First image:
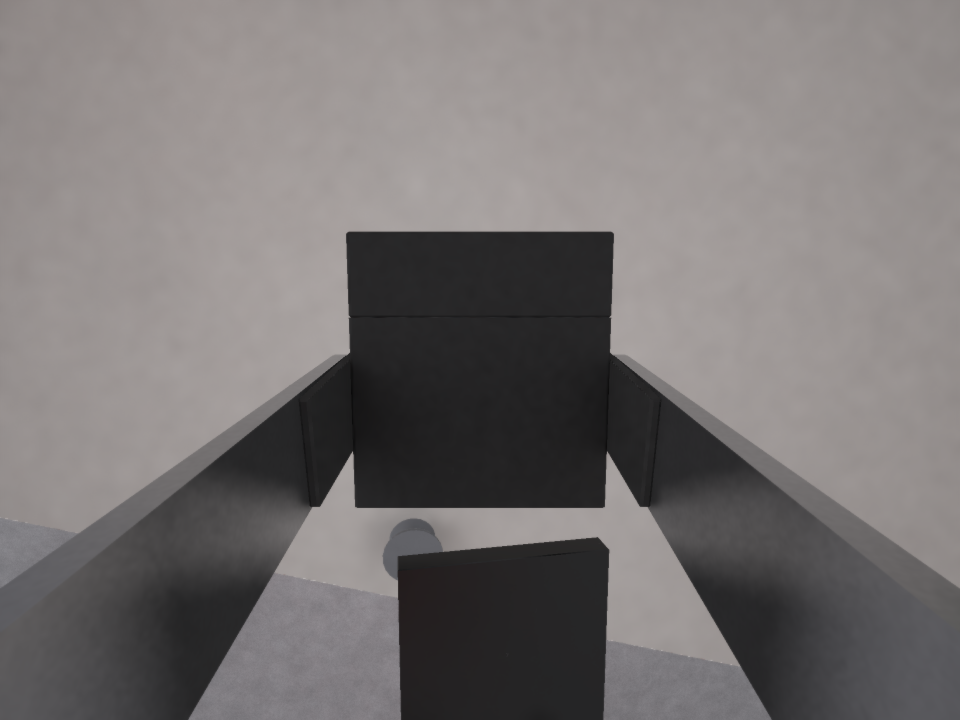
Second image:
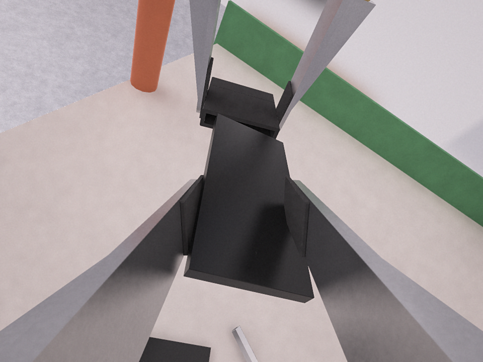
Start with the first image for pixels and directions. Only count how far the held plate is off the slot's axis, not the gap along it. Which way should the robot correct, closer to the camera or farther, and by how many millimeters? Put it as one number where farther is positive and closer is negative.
+5 mm

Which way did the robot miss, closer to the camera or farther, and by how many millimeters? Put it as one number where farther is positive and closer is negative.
-5 mm

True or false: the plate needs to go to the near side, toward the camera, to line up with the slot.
False

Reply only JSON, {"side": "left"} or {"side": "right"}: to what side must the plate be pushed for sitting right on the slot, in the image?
{"side": "left"}
